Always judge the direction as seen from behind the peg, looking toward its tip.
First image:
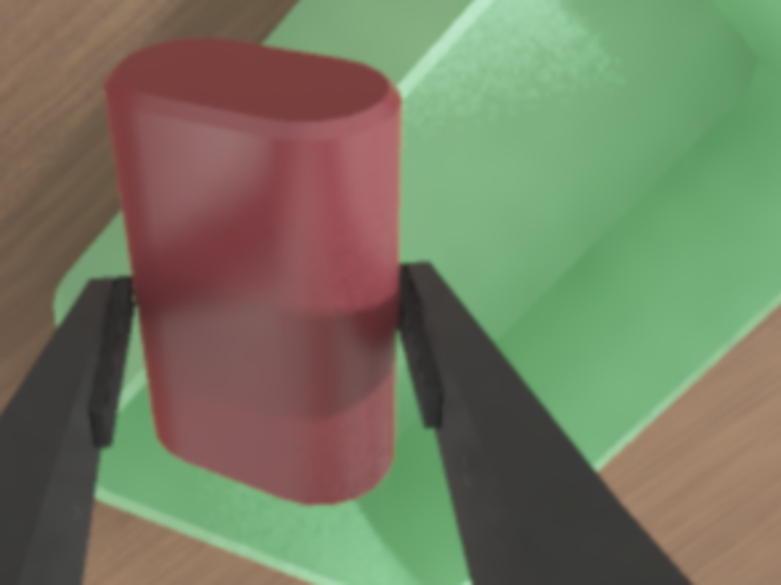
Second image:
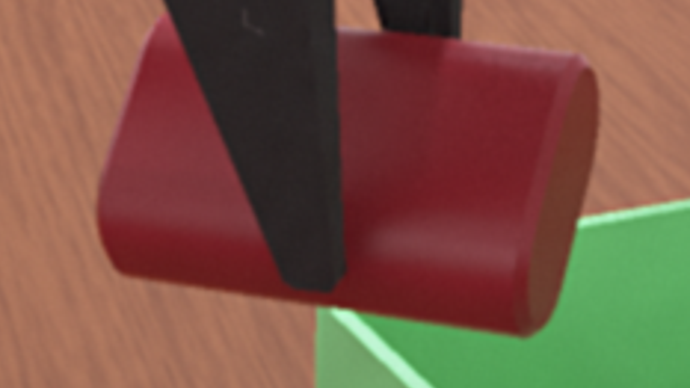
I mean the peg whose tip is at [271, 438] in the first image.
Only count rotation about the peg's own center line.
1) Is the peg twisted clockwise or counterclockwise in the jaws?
clockwise
